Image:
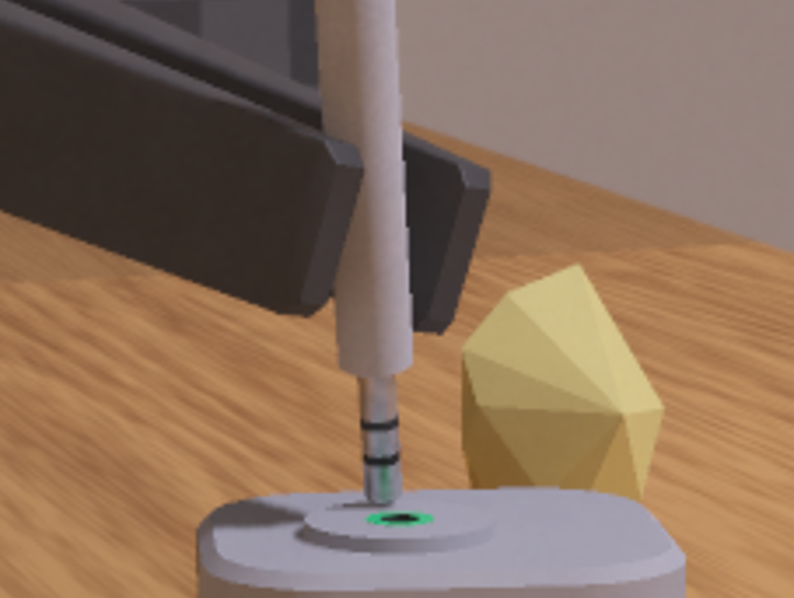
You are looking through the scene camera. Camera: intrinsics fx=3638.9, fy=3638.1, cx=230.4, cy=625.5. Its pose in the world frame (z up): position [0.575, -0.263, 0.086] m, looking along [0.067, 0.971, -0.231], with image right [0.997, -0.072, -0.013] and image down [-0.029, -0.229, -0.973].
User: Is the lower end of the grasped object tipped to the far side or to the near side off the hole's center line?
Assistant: far side
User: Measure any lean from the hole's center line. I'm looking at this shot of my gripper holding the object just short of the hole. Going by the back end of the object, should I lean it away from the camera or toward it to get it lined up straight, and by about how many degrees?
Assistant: Away from the camera, 15.7°
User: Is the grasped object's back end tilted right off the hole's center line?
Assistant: no
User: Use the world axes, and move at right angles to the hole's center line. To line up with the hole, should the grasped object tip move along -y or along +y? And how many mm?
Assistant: -y, 6.7 mm
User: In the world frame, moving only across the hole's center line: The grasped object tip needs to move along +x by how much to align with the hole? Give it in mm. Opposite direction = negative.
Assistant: 0.7
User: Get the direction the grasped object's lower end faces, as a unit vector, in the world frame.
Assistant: [0.08, 0.26, -0.96]
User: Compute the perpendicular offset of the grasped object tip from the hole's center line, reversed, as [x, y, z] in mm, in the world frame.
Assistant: [0.7, -6.7, 0.0]
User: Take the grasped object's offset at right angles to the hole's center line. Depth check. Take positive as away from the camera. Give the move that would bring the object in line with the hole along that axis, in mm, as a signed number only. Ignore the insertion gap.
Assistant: -6.6
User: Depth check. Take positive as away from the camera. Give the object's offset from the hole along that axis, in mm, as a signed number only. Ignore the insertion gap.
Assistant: +6.6
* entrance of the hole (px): (399, 519)
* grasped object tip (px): (383, 499)
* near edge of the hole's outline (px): (399, 523)
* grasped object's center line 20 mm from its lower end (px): (372, 300)
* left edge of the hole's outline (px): (379, 519)
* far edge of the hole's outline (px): (399, 514)
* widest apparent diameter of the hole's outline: 41 px
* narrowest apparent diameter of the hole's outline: 8 px
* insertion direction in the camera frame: [0.01, 0.97, 0.23]
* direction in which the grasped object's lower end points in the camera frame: [0.07, 0.87, 0.48]
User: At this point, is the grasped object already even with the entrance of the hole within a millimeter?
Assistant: yes
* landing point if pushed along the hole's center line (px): (383, 504)
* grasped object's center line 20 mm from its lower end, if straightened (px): (383, 283)
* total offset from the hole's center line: 6.8 mm
